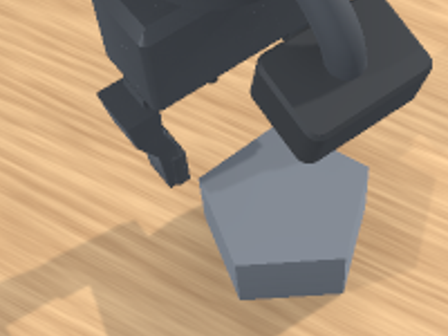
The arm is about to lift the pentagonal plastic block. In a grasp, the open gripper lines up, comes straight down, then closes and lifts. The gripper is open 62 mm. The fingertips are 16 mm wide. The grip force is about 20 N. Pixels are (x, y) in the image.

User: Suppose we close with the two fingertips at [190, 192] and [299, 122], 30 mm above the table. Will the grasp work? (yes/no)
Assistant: yes
